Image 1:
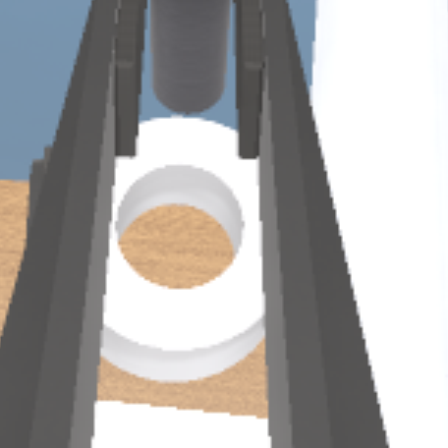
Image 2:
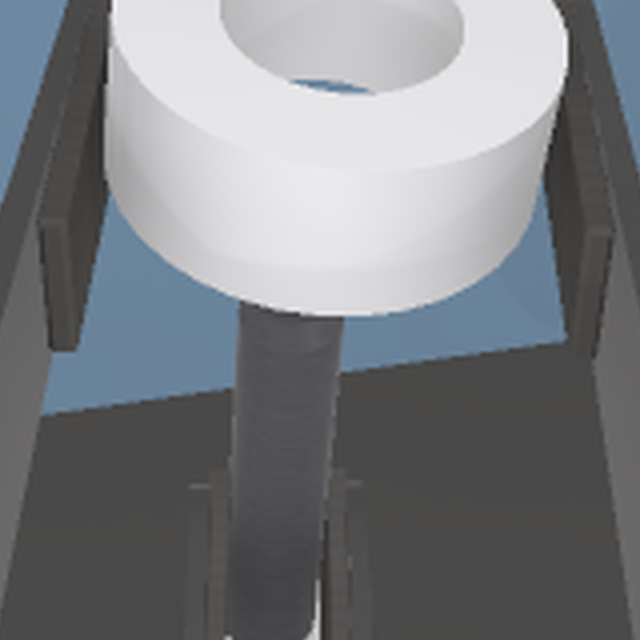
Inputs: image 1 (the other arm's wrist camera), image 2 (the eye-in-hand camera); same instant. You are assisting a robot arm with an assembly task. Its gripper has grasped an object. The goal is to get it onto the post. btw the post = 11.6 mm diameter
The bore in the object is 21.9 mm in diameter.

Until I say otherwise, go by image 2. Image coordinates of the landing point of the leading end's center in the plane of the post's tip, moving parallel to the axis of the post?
[304, 369]
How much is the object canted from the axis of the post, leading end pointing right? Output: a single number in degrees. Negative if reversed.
-3
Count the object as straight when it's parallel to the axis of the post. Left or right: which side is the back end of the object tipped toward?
Right
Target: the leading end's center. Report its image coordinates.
[322, 153]
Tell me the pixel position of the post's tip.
[292, 299]
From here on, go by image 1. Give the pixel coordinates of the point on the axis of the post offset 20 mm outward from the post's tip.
[187, 146]
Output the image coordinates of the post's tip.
[188, 87]
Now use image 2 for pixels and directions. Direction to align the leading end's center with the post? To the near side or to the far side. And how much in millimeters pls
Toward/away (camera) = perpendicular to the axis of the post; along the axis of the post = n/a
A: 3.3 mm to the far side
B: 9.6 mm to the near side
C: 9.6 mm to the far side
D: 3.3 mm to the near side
C
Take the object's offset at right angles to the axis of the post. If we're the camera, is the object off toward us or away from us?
toward us
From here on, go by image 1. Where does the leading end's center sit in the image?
[179, 224]
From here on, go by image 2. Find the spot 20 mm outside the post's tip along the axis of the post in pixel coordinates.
[303, 157]
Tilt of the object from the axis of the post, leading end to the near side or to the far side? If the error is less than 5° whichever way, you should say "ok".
ok
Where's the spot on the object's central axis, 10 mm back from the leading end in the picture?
[335, 69]
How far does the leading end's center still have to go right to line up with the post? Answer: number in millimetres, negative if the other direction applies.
-1.9
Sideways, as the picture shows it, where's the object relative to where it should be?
Too far right
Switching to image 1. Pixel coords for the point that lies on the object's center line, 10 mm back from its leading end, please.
[176, 248]
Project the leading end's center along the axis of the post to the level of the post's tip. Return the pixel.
[180, 144]
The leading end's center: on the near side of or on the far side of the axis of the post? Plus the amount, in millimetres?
9.7 mm to the near side
